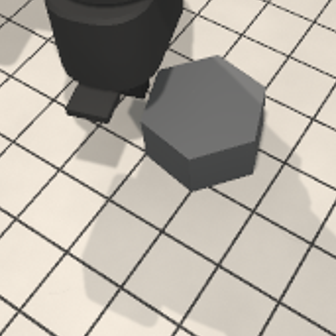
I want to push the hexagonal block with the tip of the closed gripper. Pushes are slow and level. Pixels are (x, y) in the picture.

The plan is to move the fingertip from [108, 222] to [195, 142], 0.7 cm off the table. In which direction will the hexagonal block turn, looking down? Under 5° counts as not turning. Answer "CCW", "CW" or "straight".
straight
